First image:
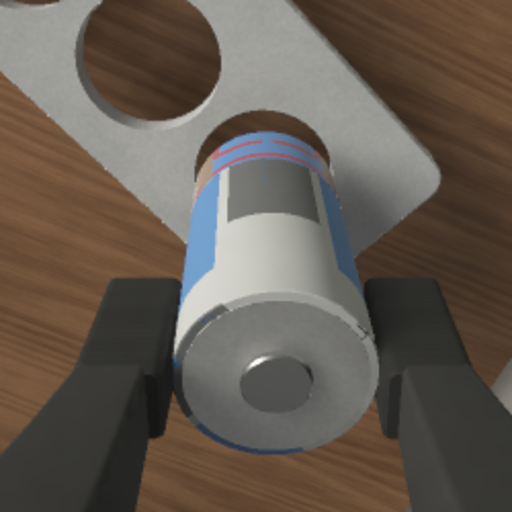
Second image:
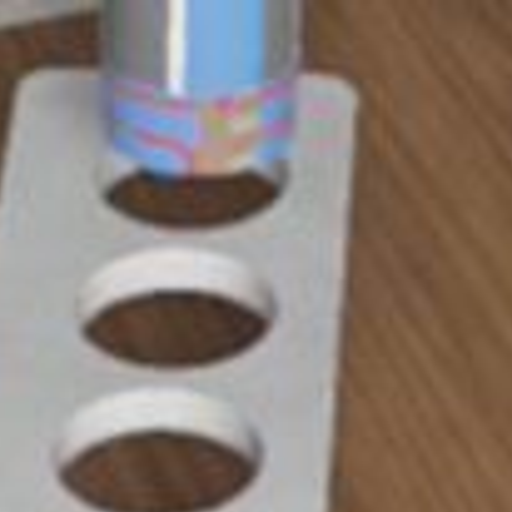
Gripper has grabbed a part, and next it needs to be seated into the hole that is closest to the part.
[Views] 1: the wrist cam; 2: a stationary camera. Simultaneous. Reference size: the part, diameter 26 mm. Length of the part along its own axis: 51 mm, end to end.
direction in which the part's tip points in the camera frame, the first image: [-0.03, -0.42, 0.91]
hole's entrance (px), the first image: (263, 176)
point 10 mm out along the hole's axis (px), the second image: (191, 110)
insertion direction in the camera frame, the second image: [0.04, 0.66, 0.75]

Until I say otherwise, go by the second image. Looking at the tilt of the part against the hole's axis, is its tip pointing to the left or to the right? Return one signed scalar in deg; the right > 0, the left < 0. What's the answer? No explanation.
-1
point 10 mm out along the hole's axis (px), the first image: (262, 196)
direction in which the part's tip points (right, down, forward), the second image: [0.01, 0.71, 0.70]
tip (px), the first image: (264, 196)
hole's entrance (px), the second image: (191, 174)
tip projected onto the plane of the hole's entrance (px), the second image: (198, 169)
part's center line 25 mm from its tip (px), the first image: (269, 269)

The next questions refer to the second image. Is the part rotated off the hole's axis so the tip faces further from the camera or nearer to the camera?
nearer

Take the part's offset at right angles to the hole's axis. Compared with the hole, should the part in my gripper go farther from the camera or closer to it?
It should go closer to the camera.

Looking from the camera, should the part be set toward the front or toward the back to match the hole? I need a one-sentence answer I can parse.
It should be set toward the front.
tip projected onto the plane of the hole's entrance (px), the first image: (265, 183)
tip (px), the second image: (198, 128)
